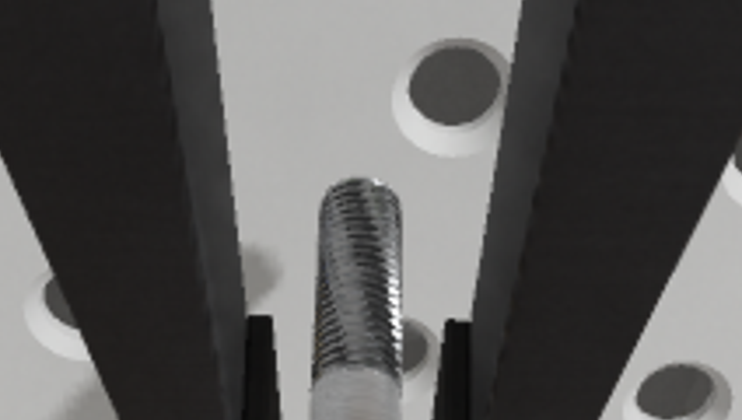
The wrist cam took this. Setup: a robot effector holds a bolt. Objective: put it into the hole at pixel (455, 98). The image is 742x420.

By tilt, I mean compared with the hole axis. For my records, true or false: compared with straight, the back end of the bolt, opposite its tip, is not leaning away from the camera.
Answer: False
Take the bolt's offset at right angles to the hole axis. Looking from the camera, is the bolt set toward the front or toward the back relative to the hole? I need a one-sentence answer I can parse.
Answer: It is set toward the back.
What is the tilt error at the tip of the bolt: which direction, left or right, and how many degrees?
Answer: Right, 2°
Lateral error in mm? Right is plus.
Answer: -12.3 mm
